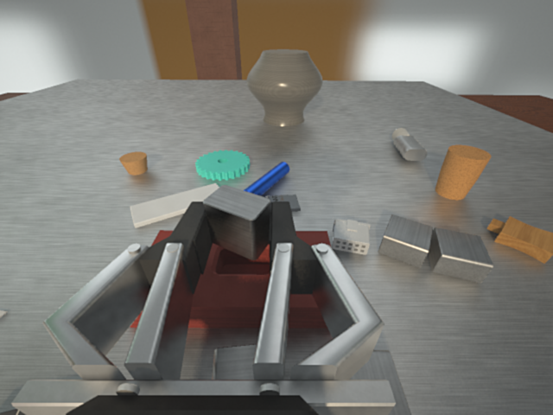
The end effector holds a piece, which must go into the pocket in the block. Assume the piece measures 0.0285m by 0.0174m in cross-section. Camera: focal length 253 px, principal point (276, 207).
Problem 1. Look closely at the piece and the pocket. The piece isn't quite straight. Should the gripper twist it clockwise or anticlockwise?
anticlockwise
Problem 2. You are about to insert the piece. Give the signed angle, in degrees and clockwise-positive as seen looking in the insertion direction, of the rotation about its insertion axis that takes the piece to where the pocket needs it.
-27°
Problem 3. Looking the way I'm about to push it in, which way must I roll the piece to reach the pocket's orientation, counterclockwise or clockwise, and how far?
Counterclockwise, 27°.
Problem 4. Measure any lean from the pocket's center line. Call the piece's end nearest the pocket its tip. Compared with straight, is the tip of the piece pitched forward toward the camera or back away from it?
The tip is pitched back away from the camera.
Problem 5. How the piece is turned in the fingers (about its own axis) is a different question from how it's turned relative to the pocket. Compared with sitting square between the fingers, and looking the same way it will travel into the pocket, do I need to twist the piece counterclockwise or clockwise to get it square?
counterclockwise
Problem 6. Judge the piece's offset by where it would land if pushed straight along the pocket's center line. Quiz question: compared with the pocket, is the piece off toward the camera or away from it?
Toward it
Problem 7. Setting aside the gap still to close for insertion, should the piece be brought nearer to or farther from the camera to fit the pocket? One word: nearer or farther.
farther
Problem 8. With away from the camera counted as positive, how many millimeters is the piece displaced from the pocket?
-2.2 mm
